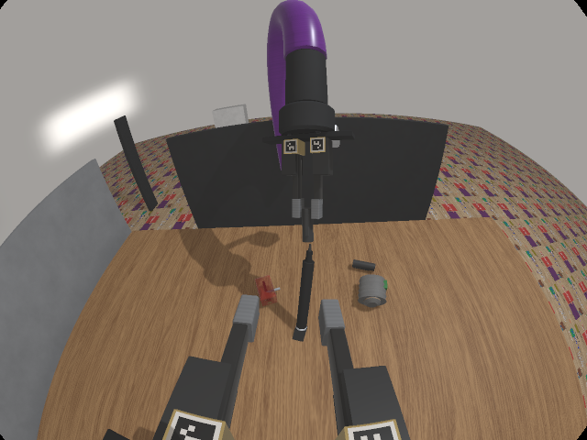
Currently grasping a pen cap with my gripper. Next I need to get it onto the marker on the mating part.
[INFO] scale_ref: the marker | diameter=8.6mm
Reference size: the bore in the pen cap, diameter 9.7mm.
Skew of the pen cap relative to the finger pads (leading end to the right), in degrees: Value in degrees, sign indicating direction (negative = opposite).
2
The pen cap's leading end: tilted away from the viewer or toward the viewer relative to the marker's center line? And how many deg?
Toward, 2°
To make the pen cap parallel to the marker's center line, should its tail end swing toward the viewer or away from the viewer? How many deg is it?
Toward, 2°
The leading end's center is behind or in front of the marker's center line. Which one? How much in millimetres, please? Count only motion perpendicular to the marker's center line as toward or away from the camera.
Can't tell exactly from this view: probably between 12 mm in front and 6 mm behind. A closer look or another angle would help.
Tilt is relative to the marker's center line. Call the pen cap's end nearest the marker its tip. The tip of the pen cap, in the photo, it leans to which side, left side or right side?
right
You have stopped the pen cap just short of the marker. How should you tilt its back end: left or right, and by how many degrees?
Right, 6°
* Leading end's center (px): (307, 241)
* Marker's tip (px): (310, 244)
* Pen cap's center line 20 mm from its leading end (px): (307, 224)
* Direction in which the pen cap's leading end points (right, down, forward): [0.03, 0.99, 0.14]
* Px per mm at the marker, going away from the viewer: 0.2
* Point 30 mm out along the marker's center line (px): (312, 219)
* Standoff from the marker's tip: 5 mm
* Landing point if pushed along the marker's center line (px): (307, 245)
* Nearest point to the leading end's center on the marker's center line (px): (310, 240)
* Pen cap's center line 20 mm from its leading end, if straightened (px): (309, 224)
